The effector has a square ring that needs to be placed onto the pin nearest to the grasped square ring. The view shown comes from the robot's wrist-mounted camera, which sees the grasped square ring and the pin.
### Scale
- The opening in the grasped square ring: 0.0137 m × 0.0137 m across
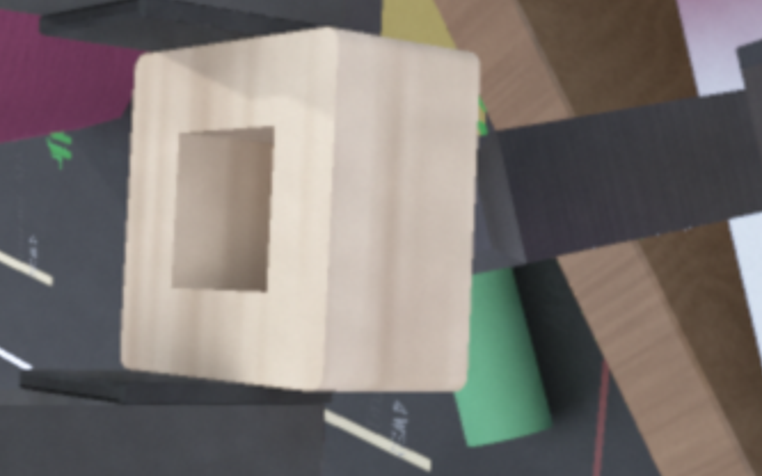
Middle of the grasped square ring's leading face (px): (362, 221)
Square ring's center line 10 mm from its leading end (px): (276, 214)
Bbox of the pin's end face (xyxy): [421, 158, 491, 260]
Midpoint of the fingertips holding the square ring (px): (284, 216)
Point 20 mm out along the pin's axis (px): (275, 245)
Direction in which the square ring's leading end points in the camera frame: [0.80, 0.07, 0.60]
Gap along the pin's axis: 12 mm
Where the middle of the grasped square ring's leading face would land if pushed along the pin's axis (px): (474, 200)
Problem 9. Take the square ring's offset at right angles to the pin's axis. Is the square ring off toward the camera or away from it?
toward
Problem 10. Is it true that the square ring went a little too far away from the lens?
No
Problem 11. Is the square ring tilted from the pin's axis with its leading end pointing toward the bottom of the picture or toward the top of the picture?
Down
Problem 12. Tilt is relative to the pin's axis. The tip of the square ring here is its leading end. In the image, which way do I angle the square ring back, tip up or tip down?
Tip up
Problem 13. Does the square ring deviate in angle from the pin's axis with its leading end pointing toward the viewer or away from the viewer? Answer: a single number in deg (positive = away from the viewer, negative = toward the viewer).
+10.7
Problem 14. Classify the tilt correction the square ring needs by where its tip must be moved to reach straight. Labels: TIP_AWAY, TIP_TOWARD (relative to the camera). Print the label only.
TIP_TOWARD
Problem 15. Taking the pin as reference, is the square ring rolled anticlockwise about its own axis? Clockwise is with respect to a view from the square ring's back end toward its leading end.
No
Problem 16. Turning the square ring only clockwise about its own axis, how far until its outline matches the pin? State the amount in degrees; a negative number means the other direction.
-9.0
